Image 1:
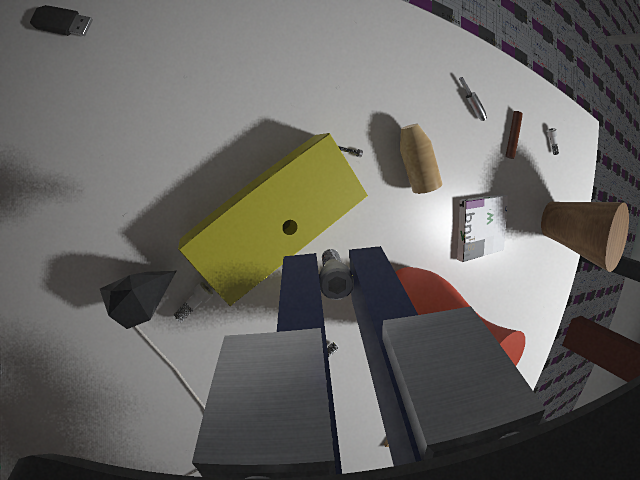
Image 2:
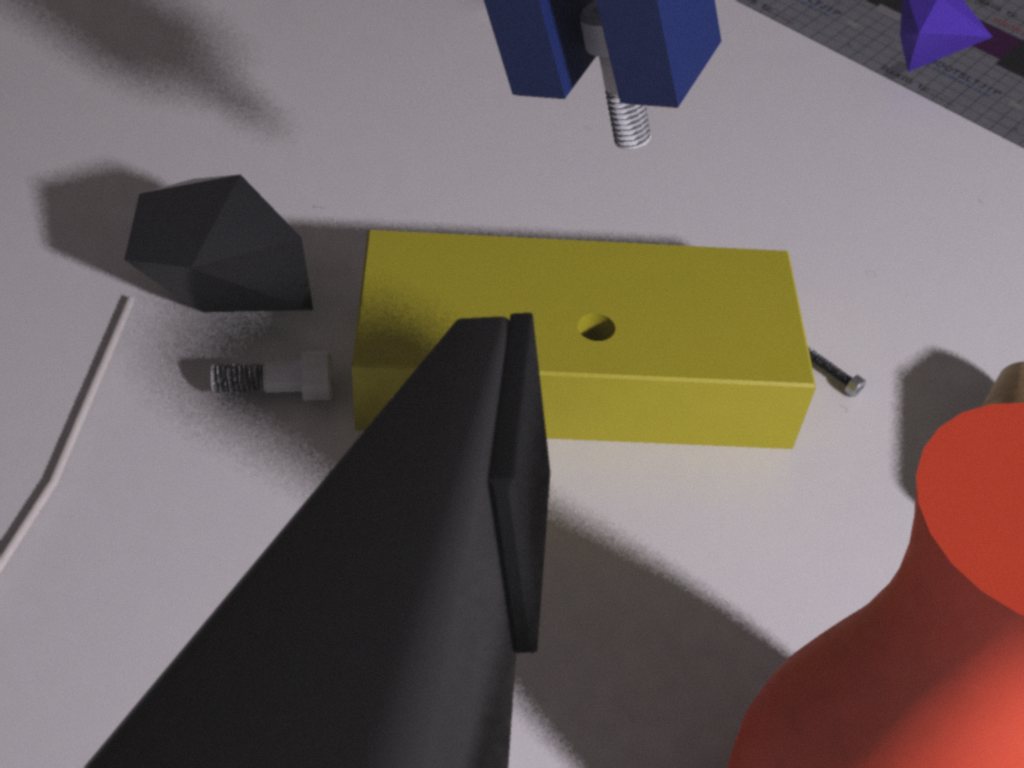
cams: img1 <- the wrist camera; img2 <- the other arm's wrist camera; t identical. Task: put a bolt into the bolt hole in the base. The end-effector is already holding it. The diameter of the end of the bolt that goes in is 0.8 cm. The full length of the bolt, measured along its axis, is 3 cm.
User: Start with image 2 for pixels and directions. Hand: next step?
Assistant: Swing the bolt's rear end 17° right and 6° toward the camera, pivoting on its leading end. Move the bolt 1 mm left and 1 mm away from the camera. Then slide it straight in.
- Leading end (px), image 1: (330, 257)
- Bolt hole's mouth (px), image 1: (289, 227)
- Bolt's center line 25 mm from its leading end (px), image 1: (335, 279)
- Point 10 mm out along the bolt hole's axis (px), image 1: (294, 231)
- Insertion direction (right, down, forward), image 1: [-0.36, -0.24, 0.90]
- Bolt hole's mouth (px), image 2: (596, 327)
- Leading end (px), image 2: (632, 140)
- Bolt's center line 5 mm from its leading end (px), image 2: (629, 119)
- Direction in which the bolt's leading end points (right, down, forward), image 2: [0.21, 0.74, 0.63]
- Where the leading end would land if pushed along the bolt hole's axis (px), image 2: (600, 331)
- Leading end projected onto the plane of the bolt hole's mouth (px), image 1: (292, 228)
